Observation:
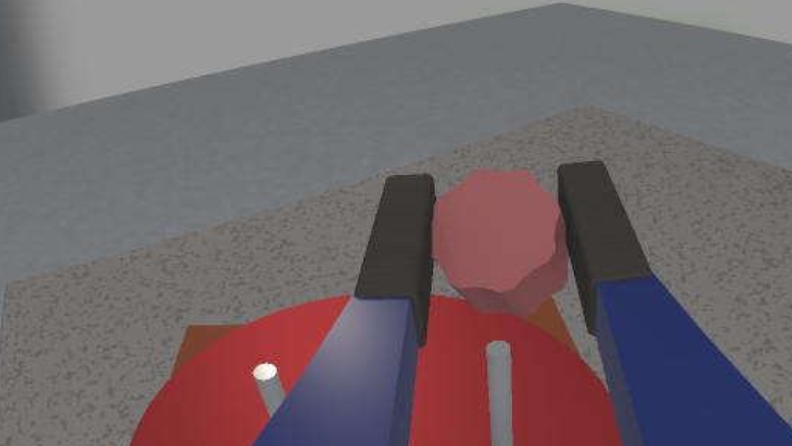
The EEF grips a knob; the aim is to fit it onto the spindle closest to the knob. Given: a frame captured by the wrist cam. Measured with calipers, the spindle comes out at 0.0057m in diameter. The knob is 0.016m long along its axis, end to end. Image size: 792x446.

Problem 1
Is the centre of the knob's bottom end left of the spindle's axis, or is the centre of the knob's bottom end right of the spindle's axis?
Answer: Right

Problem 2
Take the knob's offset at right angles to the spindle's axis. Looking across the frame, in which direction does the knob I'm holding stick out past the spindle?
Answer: To the right.

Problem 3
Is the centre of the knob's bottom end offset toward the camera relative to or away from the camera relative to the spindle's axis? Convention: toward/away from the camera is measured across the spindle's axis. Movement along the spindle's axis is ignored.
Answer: Toward

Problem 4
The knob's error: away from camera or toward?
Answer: Toward the camera.

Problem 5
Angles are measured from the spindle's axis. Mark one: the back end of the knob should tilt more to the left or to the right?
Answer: right

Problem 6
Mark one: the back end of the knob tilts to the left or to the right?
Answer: left

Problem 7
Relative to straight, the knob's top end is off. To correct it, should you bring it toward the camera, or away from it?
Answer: away

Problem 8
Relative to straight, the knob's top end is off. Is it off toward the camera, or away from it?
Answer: toward
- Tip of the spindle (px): [498, 348]
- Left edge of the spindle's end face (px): [486, 348]
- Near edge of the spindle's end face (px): [498, 356]
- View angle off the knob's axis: 25 degrees
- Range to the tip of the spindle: 14.1 cm
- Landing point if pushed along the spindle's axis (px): [514, 361]
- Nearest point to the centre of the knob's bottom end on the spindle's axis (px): [494, 246]
